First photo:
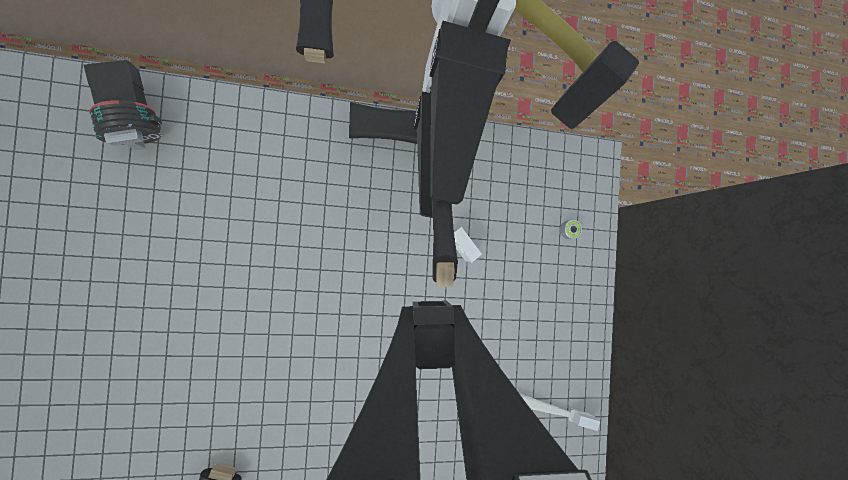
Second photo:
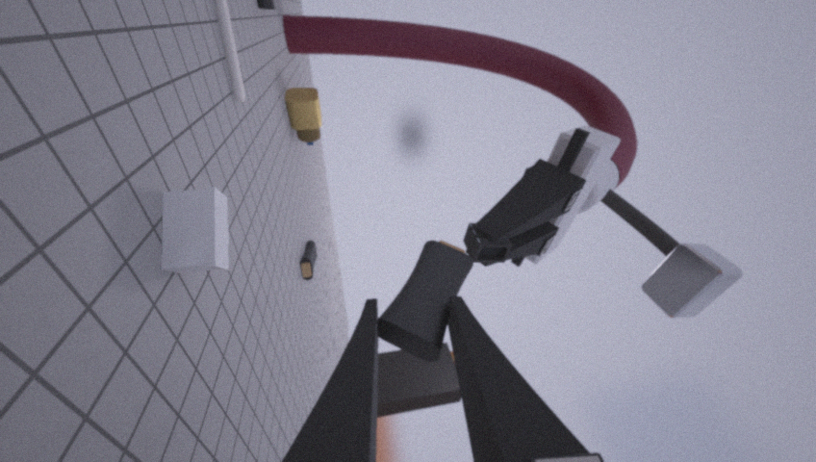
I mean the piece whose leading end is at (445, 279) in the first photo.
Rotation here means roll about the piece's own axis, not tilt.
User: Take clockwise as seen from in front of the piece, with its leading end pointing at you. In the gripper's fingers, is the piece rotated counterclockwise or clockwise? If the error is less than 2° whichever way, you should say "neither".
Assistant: Counterclockwise

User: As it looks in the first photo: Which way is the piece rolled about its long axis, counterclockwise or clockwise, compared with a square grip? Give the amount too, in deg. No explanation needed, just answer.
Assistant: Counterclockwise, 13°
